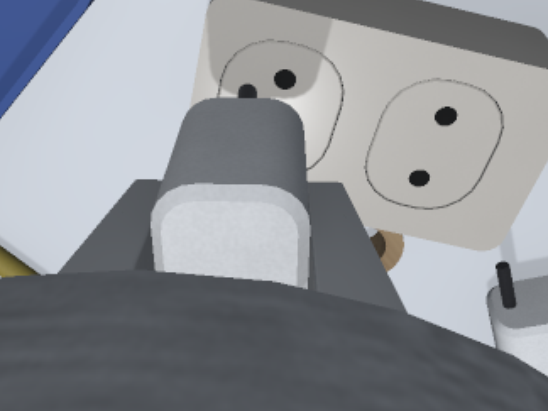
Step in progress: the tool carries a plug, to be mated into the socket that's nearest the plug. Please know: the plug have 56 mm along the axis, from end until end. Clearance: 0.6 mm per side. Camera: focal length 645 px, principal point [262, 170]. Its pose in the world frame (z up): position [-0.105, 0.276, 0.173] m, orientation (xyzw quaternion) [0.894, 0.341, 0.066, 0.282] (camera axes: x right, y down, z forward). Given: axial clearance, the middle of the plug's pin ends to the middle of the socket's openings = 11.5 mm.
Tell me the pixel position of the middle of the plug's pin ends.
[248, 129]
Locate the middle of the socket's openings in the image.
[276, 113]
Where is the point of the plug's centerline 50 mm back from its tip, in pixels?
[233, 256]
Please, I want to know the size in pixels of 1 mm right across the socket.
4.0
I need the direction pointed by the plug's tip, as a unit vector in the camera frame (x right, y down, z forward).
[0.03, -0.48, 0.88]
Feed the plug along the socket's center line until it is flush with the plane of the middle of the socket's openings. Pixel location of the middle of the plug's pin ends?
[252, 106]
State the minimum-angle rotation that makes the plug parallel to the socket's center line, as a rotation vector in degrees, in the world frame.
[5, 1, 0]
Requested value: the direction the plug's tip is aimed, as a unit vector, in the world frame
[0.02, -0.09, -1.00]
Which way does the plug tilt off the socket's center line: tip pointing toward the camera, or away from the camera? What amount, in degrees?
away, 5°
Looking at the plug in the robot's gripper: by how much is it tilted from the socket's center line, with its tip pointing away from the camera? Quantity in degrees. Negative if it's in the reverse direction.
5
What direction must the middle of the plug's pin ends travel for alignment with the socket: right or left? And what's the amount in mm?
right, 6 mm
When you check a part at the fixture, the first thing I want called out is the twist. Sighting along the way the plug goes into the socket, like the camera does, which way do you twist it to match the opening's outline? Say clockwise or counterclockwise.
clockwise
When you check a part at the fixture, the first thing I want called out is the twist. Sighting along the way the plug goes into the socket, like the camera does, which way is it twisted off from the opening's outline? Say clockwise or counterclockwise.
counterclockwise
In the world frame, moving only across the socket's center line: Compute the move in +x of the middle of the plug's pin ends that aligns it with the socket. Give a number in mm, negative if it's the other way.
6
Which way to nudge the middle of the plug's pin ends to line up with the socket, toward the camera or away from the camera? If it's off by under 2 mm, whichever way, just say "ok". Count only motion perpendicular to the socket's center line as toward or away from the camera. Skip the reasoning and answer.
ok
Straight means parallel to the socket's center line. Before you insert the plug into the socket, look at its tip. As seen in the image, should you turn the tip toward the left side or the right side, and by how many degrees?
The right side, 2 degrees
